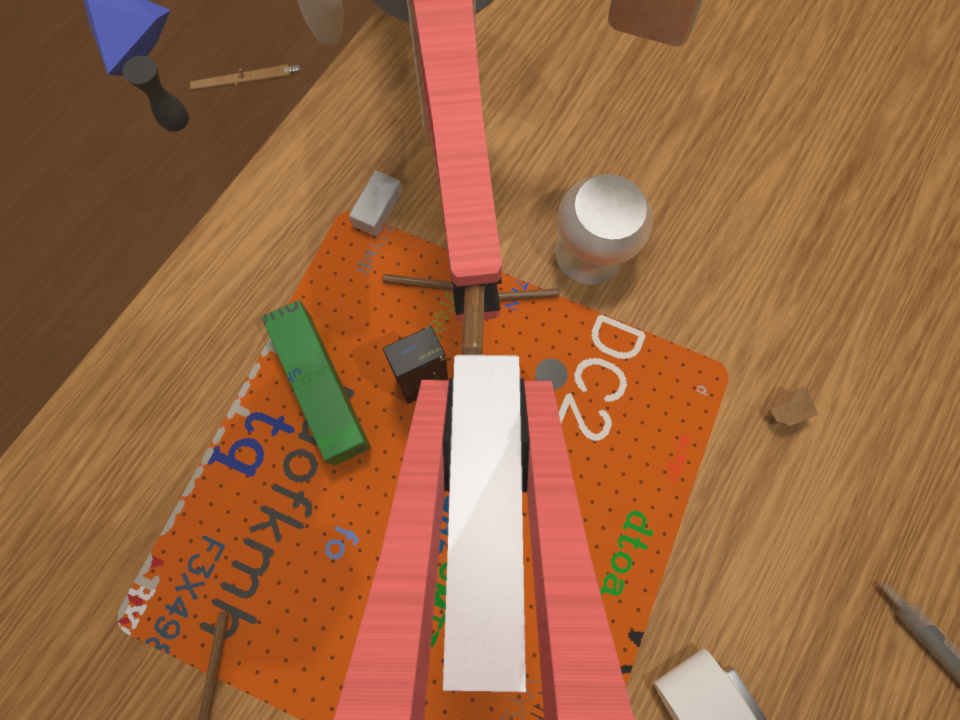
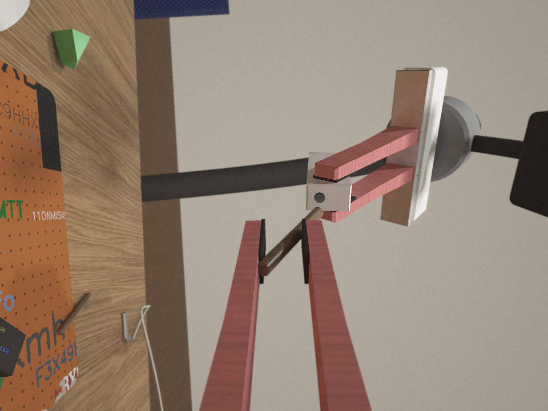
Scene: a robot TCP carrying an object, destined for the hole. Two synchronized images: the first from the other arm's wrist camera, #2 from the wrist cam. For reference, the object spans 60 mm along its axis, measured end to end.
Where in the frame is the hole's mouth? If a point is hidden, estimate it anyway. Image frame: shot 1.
[486, 383]
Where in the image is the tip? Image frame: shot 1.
[471, 352]
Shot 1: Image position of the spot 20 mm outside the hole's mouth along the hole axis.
[487, 316]
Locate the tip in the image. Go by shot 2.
[318, 211]
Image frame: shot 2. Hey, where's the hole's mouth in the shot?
[319, 197]
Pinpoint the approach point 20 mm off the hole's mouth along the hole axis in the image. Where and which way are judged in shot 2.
[319, 212]
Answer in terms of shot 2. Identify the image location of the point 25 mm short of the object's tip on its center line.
[299, 231]
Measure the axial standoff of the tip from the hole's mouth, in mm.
9.2
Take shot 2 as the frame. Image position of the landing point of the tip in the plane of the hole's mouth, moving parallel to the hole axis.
[318, 204]
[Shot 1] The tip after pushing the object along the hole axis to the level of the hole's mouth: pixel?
[471, 383]
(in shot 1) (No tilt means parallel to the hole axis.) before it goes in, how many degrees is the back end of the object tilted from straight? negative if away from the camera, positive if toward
-20°
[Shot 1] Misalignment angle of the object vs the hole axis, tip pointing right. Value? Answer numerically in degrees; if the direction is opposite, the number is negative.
-1
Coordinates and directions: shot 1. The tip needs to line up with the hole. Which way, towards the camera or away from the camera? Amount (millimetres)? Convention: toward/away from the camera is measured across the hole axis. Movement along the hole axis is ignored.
0.5 mm towards
